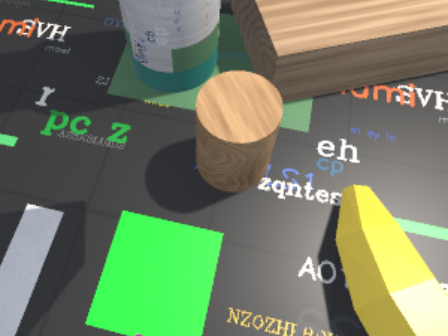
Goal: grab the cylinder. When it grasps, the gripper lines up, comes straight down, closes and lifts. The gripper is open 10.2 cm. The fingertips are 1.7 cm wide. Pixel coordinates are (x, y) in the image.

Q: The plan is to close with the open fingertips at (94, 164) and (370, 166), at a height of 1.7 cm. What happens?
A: It's held firmly, and lifts cleanly.
